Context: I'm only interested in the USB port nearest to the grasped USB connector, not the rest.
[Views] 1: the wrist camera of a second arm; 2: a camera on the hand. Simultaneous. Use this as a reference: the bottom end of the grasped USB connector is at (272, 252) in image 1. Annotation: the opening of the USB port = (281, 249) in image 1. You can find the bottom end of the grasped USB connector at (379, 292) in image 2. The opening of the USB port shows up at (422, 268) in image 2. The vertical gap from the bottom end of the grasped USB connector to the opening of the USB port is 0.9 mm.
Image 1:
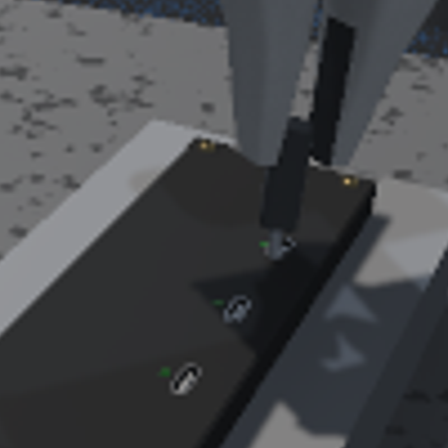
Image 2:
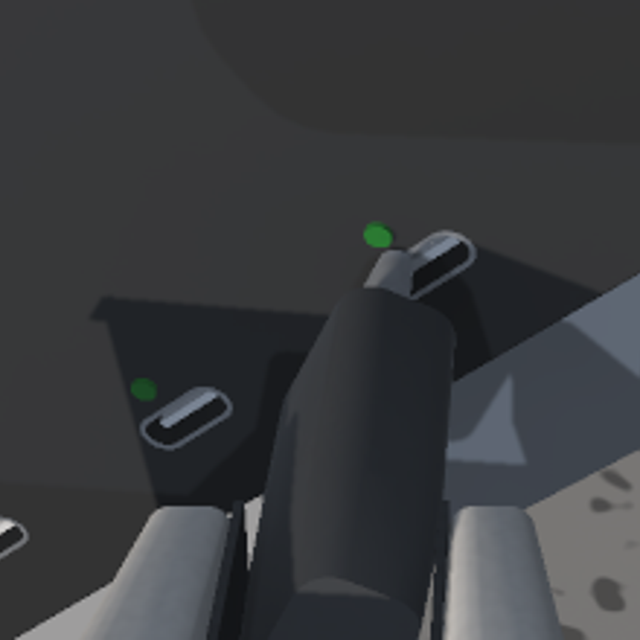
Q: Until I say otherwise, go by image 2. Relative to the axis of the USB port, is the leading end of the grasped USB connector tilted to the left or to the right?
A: Left
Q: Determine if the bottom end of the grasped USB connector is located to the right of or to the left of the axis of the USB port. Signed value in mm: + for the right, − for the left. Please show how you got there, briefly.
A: Leading end at (379, 292), USB port at (422, 268)
Gap along the axis ≈ 0.9 mm
Pushed straight in, it lands at (381, 282)
Its miss has a component of 35.6 px to the left
Scale that way ≈ 14.09 px/mm
Offset = 35.6 / 14.09 = 2.5 mm
Final answer: -2.5
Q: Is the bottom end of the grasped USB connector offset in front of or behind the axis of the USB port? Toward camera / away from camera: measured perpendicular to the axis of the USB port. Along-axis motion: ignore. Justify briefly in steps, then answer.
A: Image 2: leading end at (379, 292), USB port at (422, 268)
Image 1: leading end at (272, 252), USB port at (281, 249)
Let g be the gap along the axis, d the offset away from image 2's camera, and s the offset to the right in image 2
s ≈ -2.5 mm
In image 2 it looks 2.3 mm out along the axis: 0.77 g + 0.64 d + 0.01 s = 2.3
In image 1 it looks -0.8 mm out along the axis: 0.87 g - 0.48 d + 0.14 s = -0.8
Solving: g = 0.9 mm, d = 2.6 mm
Final answer: Behind
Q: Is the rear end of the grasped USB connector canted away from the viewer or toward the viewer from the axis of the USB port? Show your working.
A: If it were straight, the grasped USB connector would be seen about 51° from end-on
It's seen about 41° from end-on
Its rear end leans 51 - 41 = 10° toward the viewer, so its leading end points away from the viewer
Final answer: Toward
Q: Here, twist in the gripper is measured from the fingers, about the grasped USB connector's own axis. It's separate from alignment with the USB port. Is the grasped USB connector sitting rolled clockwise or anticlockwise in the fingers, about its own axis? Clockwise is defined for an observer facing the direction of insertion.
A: Clockwise
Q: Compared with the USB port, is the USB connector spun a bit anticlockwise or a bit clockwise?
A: anticlockwise
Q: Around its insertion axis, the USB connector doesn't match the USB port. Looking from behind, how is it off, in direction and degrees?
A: Counter-clockwise by 20°
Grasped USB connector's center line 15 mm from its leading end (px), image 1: (283, 185)
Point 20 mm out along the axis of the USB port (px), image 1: (290, 166)
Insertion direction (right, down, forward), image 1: [-0.07, 0.74, 0.66]
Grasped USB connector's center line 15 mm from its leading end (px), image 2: (355, 465)
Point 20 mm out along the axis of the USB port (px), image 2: (355, 538)
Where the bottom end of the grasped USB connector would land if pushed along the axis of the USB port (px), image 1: (272, 255)
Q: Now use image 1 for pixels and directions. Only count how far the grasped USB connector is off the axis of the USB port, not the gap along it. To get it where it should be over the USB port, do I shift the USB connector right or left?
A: right
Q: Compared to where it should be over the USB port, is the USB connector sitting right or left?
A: left
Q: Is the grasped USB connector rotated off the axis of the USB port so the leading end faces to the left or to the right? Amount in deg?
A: 3° left
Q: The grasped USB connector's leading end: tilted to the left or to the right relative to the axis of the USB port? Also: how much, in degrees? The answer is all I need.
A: 3° left
